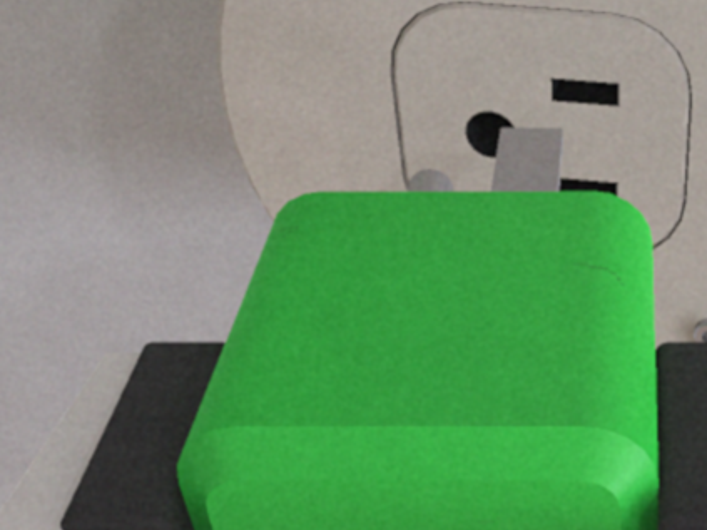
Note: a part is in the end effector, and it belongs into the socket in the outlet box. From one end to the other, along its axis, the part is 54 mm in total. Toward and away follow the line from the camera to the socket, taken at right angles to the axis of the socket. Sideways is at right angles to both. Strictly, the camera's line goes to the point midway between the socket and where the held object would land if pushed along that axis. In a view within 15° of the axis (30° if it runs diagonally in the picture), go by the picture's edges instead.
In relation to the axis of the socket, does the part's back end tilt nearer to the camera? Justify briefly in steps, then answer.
If it were straight, the part would be seen about 35° from end-on
It's seen about 31° from end-on
Its back end leans 35 - 31 = 4° nearer to the camera, so its tip points further from the camera
Answer: Yes
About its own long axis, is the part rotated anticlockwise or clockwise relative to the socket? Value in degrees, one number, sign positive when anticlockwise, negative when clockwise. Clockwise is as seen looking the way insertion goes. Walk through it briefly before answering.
Across its tip, its midline runs from [410, 186] to [564, 186]
Matched to the socket, that would run from [410, 185] to [564, 187]
So it's rolled about 1° anticlockwise
Answer: 1
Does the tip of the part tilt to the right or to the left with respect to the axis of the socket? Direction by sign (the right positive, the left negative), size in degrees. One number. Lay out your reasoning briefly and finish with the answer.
Tip at [487, 186]
30 mm back along its center line: [457, 363]
If it were straight, that would be at [416, 367]
The difference has a component of 37.5 px to the right
At about 11.45 px/mm, that's 37.5 / 11.45 = 3.3 mm
Its back end leans asin(3.3 / 30) = 6° that way, so its tip points to the left
Answer: -6
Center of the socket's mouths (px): [541, 139]
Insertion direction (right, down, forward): [0.13, -0.67, 0.73]
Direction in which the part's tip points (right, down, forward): [0.00, -0.66, 0.75]
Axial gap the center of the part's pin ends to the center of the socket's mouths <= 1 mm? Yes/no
No
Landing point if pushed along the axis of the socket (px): [512, 122]
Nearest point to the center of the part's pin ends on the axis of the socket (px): [518, 204]
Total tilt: 7°
